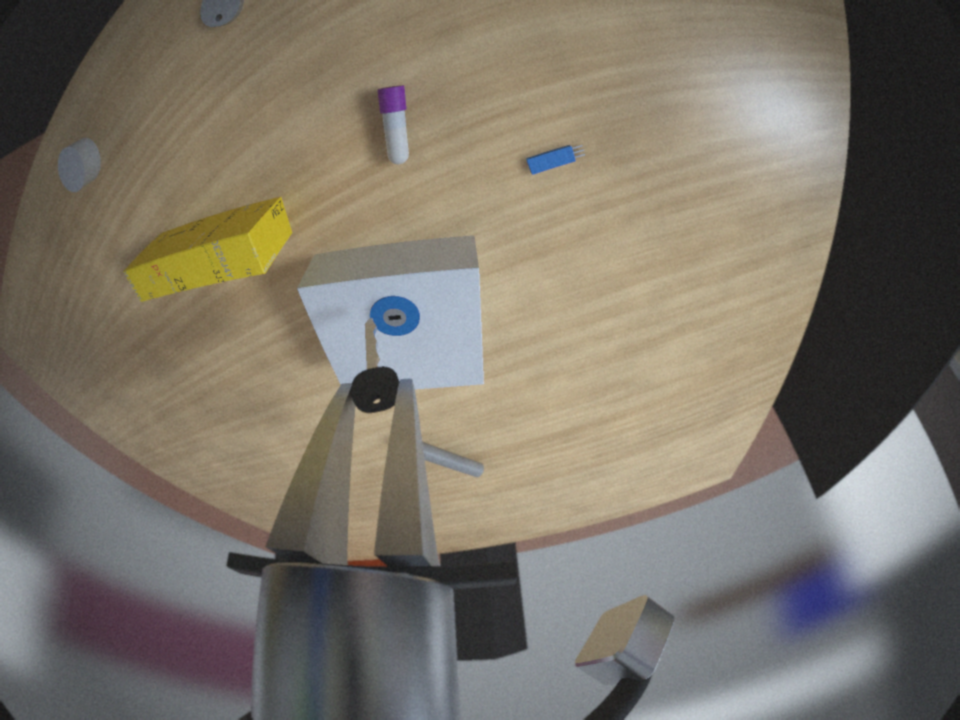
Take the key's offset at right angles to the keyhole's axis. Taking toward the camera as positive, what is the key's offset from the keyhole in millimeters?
5 mm
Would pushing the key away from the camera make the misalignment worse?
No
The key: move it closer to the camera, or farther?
Farther
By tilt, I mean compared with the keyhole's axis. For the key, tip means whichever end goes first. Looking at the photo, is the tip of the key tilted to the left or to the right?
To the left.
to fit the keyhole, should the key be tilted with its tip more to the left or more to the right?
right
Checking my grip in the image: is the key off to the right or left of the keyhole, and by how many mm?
Left, 12 mm
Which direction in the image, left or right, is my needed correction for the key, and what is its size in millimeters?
Right, 12 mm
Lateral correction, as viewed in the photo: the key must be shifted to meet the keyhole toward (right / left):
Right
